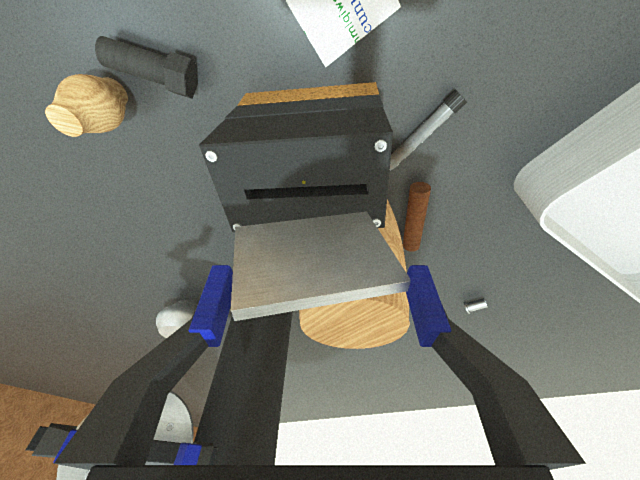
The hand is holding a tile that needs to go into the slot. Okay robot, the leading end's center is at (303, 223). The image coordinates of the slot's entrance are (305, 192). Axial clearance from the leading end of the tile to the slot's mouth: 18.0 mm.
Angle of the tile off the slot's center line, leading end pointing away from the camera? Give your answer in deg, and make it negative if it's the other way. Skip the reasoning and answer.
+6

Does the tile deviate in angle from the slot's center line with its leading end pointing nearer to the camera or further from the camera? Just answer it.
further

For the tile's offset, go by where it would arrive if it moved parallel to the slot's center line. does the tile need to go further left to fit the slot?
yes

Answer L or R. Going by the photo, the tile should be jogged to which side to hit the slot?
L

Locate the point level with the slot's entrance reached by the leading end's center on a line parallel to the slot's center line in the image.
(307, 204)

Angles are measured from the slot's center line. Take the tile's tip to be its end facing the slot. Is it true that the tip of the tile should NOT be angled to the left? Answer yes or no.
yes

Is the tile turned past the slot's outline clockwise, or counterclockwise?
clockwise

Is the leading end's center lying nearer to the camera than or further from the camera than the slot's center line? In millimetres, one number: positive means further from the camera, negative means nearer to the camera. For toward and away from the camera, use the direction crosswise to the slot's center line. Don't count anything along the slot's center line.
+7.4

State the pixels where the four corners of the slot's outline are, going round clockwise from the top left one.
(243, 190), (368, 184), (367, 194), (246, 199)

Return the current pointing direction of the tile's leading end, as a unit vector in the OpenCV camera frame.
[-0.21, -0.61, 0.77]

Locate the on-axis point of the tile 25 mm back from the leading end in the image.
(313, 255)
